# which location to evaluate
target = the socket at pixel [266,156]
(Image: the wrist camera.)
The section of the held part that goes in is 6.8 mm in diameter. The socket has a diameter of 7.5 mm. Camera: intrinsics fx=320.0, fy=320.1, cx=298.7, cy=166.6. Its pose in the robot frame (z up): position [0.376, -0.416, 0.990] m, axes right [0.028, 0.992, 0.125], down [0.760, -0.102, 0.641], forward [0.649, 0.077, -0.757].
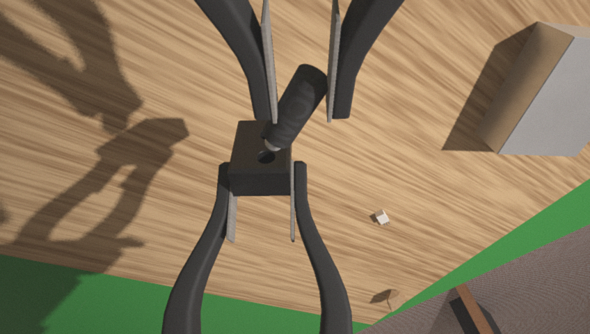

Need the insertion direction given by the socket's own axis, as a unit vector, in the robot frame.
[1.00, 0.00, -0.09]
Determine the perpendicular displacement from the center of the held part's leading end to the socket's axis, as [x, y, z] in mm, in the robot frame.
[-0.5, -3.1, -5.8]
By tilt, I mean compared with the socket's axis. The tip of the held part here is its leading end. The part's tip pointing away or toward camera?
away
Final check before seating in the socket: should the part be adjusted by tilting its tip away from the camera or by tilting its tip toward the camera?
It should be adjusted by tilting its tip 7° toward the camera.
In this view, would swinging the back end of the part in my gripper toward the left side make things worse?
No
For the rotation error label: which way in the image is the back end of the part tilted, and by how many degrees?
Right, 27°
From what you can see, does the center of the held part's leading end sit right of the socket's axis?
yes
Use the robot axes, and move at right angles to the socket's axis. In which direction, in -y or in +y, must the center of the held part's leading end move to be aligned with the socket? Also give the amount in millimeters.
3.1 mm -y
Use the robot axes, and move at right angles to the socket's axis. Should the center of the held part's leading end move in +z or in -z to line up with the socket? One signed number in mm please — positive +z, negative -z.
-5.8
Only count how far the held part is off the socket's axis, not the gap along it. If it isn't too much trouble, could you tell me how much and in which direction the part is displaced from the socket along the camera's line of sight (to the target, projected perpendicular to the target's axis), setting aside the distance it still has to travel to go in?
5.8 mm toward the camera
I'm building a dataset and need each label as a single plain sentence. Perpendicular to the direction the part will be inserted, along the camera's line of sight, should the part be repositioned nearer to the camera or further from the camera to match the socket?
It should be repositioned further from the camera.
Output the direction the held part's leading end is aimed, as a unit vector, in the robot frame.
[0.87, -0.46, -0.18]
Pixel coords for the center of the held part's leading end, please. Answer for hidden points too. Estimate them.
[272, 144]
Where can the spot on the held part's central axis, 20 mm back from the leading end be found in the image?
[295, 107]
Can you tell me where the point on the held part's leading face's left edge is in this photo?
[264, 143]
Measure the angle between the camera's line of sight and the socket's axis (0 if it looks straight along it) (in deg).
46
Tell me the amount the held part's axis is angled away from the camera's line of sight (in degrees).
48
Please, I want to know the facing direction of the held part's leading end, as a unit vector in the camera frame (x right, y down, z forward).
[-0.45, 0.59, 0.67]
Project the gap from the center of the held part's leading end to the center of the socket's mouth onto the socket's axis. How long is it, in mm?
11.4 mm
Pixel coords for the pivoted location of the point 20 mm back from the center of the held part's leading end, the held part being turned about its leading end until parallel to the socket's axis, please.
[267, 100]
